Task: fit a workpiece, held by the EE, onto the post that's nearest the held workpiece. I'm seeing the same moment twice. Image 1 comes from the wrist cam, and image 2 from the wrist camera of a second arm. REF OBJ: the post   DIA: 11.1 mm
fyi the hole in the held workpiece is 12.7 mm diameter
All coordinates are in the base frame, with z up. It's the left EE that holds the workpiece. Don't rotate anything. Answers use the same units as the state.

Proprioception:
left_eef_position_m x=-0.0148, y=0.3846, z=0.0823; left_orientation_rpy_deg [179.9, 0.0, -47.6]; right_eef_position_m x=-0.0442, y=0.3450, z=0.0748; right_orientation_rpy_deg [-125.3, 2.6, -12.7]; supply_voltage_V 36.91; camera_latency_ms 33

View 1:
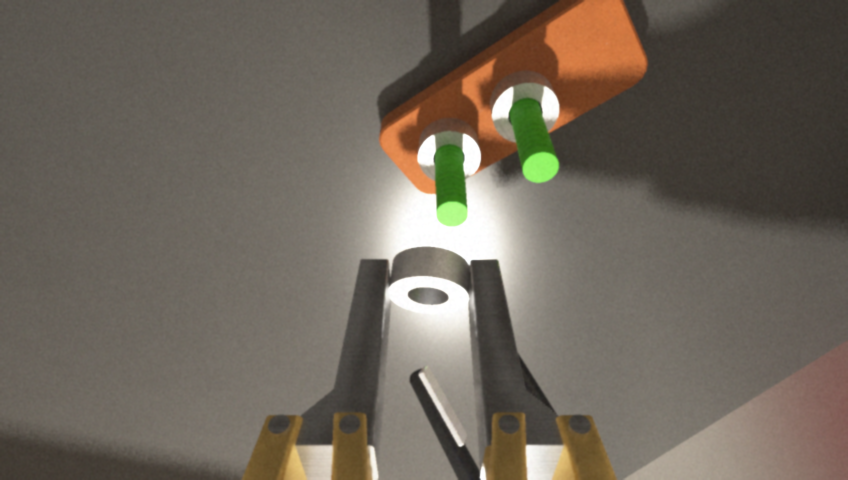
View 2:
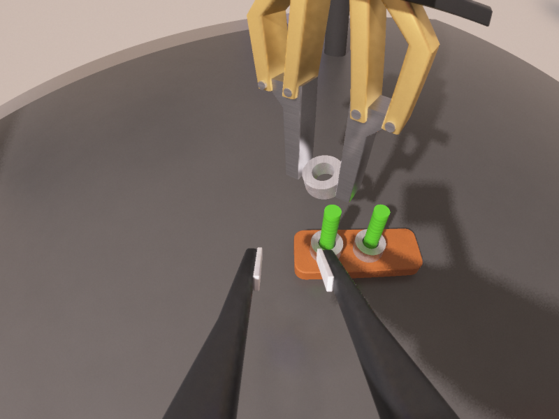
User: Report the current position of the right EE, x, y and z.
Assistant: x=-0.0442, y=0.3450, z=0.0748
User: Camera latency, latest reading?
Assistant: 33 ms
